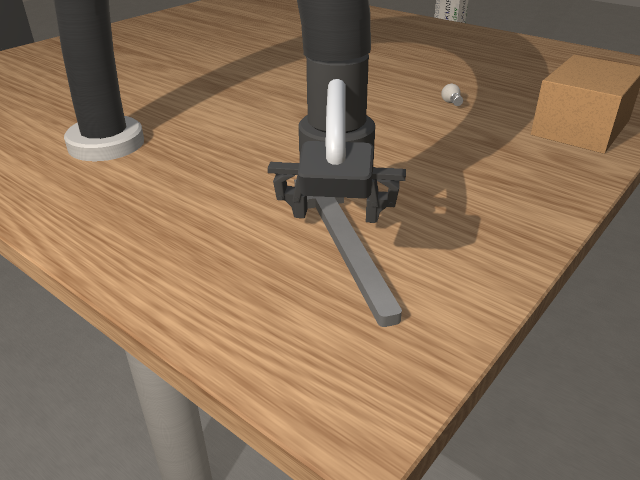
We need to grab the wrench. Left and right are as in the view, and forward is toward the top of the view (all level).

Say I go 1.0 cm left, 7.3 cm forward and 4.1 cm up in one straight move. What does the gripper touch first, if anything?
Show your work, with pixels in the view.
Path of the gripper's tip: (336, 215) to (324, 141)
Height above the table: 1.3 cm to 5.5 cm
Nothing is in the way.
Answer: Nothing
